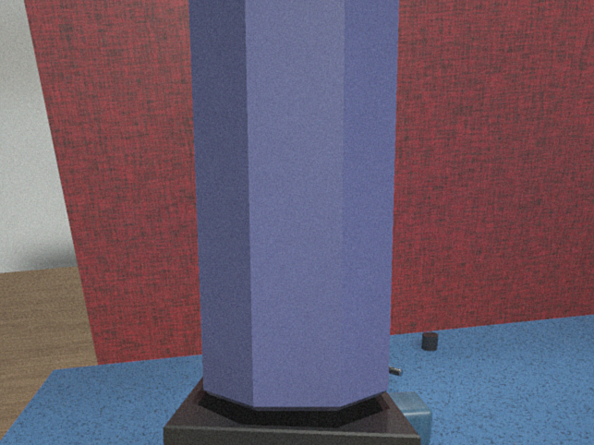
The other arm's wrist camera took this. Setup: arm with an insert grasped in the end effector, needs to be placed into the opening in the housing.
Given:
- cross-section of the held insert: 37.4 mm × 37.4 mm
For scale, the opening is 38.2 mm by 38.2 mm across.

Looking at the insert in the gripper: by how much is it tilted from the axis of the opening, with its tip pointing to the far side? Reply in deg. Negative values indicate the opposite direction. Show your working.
If it were straight, the insert would be seen about 74° from end-on
It's seen about 74° from end-on
Its back end leans 74 - 74 = 0°
So: 0

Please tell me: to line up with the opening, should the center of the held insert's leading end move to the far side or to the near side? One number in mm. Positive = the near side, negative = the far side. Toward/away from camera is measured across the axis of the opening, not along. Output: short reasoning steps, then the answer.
Tip at (293, 384), opening at (288, 393)
Gap along the axis ≈ 1.9 mm
Pushed straight in, it lands at (293, 393)
Its miss has a component of 0.5 px to the far side
Scale that way ≈ 1.31 px/mm
Offset = 0.5 / 1.31 = 0.4 mm
So: +0.4

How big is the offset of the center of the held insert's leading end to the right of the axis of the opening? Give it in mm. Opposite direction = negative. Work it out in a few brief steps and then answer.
Tip at (293, 384), opening at (288, 393)
Gap along the axis ≈ 1.9 mm
Pushed straight in, it lands at (293, 393)
Its miss has a component of 4.3 px right
Scale that way ≈ 4.54 px/mm
Offset = 4.3 / 4.54 = 0.9 mm
So: +0.9

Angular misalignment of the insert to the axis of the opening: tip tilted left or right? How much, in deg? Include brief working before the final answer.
Tip at (293, 384)
50 mm back along its center line: (291, 147)
If it were straight, that would be at (297, 146)
The difference has a component of 5.7 px left
At about 4.94 px/mm, that's 5.7 / 4.94 = 1.2 mm
Its back end leans asin(1.2 / 50) = 1° that way, so its tip points right
So: Right, 1 degree
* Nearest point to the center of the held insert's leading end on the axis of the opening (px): (288, 385)
